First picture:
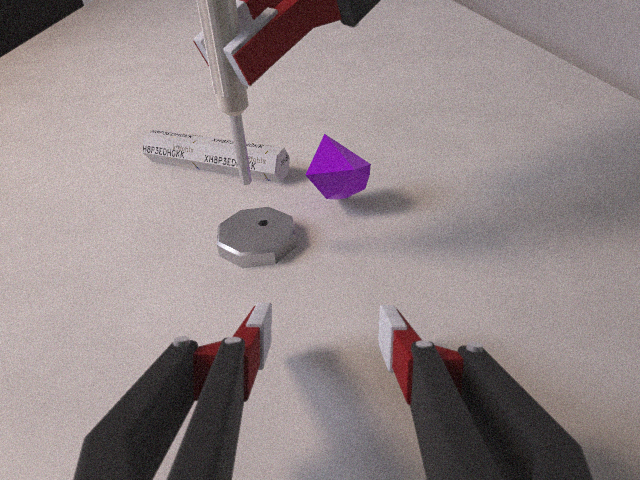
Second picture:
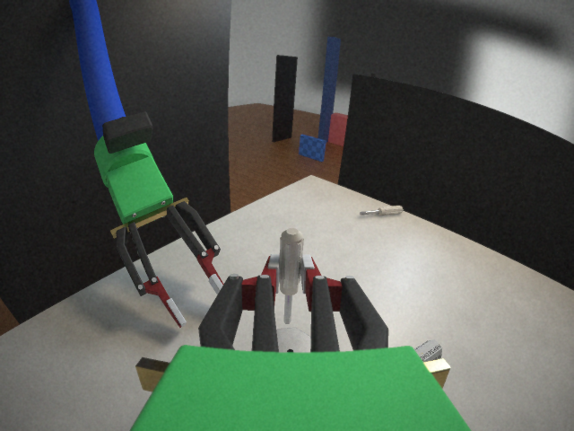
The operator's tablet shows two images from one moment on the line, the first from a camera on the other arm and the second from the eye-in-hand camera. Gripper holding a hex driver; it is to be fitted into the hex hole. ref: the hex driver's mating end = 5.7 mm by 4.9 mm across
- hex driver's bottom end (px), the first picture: [246, 182]
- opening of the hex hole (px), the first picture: [263, 223]
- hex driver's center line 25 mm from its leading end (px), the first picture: [238, 136]
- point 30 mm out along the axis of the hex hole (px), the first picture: [256, 176]
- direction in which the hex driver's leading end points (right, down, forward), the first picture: [0.03, 0.77, 0.64]
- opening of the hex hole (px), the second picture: [290, 351]
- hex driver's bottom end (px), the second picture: [287, 321]
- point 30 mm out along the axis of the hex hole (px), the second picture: [293, 333]
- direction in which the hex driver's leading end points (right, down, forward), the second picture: [-0.03, 0.86, 0.51]
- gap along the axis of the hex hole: 32.4 mm
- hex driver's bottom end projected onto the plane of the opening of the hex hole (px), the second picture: [284, 342]
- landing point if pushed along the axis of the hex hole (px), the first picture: [255, 234]
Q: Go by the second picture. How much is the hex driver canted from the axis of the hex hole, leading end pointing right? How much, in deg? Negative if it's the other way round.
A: 2
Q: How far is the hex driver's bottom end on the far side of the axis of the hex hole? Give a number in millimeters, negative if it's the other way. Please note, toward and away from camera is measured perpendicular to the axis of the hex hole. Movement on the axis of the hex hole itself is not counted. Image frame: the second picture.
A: 9.2
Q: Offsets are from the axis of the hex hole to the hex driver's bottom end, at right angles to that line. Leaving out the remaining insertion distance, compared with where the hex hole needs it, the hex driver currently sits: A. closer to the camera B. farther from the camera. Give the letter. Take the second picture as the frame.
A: B
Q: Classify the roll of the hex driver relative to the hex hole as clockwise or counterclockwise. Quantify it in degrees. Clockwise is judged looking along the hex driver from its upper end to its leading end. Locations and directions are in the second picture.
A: Hard to tell from this view: probably between 3 degrees counterclockwise and 36 degrees counterclockwise. A closer look or another angle would help.
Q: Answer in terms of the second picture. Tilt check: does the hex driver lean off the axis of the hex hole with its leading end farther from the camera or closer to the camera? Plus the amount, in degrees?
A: 1 degree closer
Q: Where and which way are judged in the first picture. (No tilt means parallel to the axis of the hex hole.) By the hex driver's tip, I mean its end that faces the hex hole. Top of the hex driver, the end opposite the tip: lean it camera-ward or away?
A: Away
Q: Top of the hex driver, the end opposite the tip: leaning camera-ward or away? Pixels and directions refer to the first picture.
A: Camera-ward
